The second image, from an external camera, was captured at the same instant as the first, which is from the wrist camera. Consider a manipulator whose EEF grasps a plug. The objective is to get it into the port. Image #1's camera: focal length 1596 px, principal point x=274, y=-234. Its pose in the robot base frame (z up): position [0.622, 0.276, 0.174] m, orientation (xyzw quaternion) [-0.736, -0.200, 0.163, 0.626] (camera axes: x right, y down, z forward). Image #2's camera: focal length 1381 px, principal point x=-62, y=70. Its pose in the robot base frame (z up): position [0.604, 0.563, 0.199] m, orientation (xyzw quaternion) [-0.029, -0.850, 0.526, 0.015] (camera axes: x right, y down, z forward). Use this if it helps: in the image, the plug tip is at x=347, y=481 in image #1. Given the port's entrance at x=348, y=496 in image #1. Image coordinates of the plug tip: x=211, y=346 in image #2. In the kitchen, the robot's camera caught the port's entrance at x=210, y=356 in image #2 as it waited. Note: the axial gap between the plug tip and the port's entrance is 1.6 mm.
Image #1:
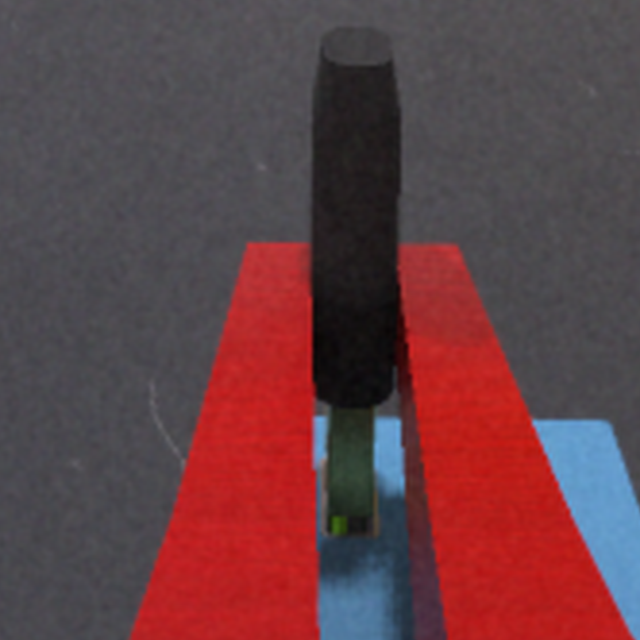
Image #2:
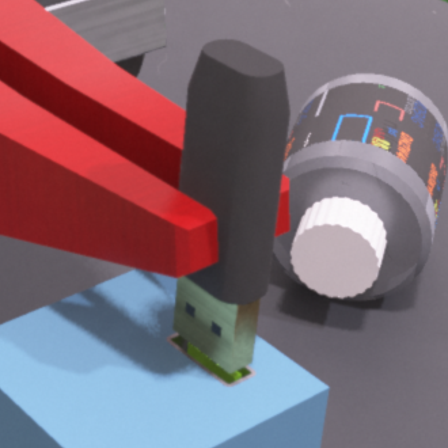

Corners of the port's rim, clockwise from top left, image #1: x=323, y=459, x=368, y=460, x=374, y=535, x=326, y=534
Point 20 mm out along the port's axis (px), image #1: x=352, y=311
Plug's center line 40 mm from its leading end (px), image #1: x=356, y=103
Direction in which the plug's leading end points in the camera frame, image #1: [-0.01, 0.99, 0.16]
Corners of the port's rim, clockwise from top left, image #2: x=169, y=339, x=193, y=328, x=253, y=373, x=228, y=385
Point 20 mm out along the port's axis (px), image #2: x=222, y=238
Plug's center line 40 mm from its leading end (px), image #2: x=238, y=97
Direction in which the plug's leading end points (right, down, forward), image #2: [0.00, 0.89, 0.45]
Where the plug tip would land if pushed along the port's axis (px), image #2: x=210, y=355
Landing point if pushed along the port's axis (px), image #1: x=347, y=496

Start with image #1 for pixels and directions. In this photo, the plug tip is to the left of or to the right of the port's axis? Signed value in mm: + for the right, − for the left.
-0.1
